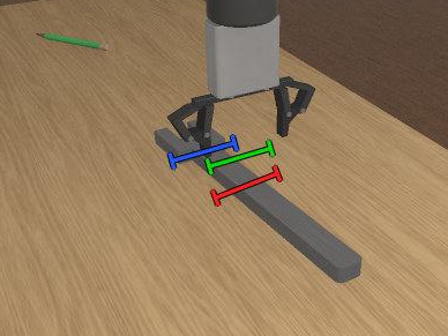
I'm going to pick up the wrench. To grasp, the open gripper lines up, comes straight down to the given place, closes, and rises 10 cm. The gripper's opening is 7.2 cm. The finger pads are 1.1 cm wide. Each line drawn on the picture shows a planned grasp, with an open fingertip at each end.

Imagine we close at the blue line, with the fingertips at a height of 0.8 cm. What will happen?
It swings in the fingers, since they grip too far from its center of mass.
